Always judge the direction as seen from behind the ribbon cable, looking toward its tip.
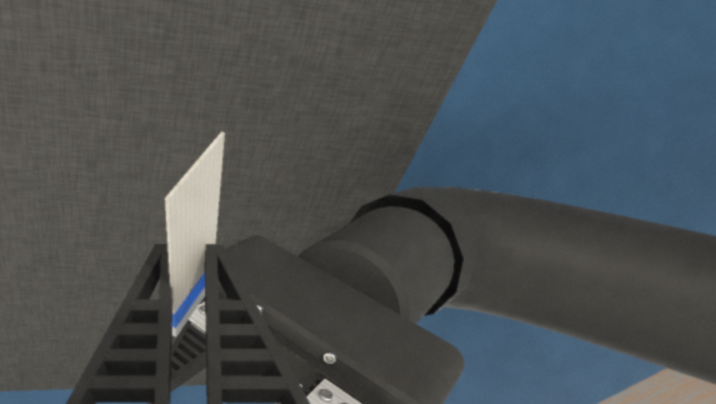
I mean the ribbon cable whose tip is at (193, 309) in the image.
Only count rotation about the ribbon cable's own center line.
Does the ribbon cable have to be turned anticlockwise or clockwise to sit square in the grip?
Anticlockwise
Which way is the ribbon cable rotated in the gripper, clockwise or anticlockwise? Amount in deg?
Clockwise, 32 degrees
